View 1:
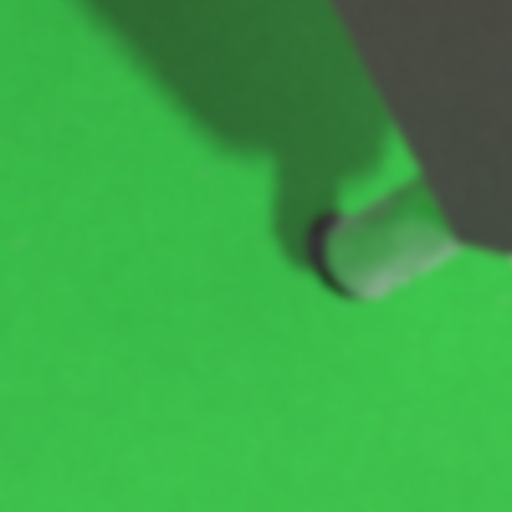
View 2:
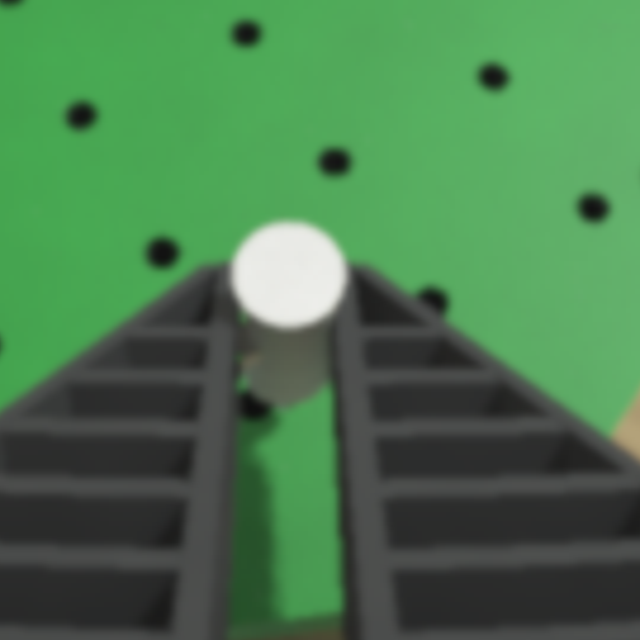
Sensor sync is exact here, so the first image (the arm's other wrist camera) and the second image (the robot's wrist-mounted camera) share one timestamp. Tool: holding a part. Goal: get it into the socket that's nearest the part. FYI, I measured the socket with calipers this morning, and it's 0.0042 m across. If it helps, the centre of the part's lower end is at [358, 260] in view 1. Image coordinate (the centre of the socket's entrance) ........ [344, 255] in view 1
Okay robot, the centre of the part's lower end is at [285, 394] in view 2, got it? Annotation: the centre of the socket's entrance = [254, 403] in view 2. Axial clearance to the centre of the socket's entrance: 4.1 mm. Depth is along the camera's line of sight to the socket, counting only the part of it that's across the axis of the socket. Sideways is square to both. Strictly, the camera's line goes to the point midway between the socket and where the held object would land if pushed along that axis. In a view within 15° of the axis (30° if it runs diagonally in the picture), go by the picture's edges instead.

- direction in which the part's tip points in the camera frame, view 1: [-0.69, 0.37, 0.62]
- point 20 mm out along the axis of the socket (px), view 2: [251, 344]
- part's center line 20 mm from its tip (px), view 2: [287, 331]
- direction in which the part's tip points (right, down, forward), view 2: [-0.01, 0.51, 0.86]
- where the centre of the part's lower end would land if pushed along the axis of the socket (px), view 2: [285, 405]
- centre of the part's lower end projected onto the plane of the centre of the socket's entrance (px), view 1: [303, 294]
